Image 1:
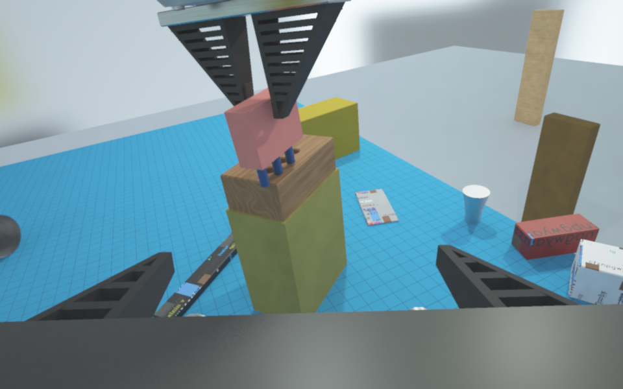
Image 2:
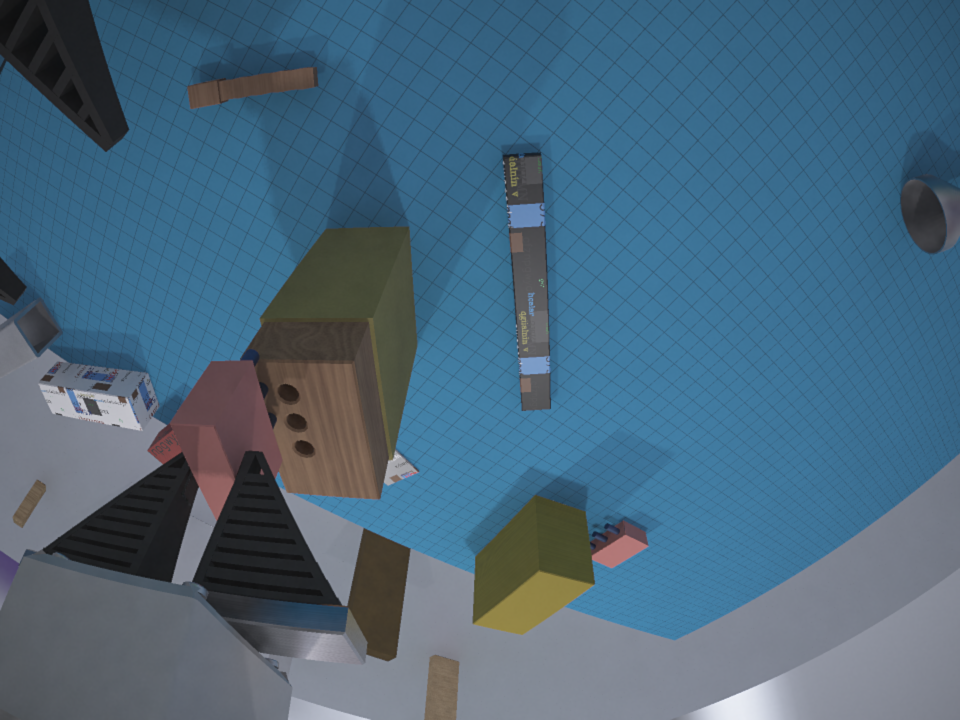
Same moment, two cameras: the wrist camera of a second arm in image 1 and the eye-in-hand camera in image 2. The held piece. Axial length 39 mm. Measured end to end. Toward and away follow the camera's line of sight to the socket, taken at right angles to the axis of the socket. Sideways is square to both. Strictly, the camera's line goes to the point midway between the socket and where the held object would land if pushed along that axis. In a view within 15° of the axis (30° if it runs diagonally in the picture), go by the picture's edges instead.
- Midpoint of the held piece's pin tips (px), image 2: (261, 388)
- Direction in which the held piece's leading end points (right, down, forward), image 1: [0.16, 0.84, 0.51]
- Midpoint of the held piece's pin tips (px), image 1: (278, 173)
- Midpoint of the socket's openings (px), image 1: (281, 160)
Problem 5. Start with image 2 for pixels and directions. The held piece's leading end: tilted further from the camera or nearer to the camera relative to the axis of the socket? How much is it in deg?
2.8 degrees further
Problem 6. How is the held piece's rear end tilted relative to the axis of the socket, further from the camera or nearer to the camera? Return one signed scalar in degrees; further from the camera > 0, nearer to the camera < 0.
-2.8
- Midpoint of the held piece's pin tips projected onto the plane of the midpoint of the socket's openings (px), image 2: (262, 386)
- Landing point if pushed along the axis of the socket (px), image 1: (279, 174)
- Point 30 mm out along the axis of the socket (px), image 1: (272, 107)
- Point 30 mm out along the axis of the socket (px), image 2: (266, 493)
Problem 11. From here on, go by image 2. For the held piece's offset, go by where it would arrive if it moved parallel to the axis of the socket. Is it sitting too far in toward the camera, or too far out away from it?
Too far in toward the camera
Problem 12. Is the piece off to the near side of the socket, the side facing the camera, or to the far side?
near
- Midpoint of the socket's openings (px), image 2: (295, 422)
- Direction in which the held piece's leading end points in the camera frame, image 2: [0.00, -0.57, 0.82]
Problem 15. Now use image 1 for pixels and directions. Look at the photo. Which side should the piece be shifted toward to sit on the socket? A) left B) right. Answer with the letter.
B
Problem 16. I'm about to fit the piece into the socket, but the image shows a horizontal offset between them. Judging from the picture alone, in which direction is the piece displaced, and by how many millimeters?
Left, 2.6 mm.
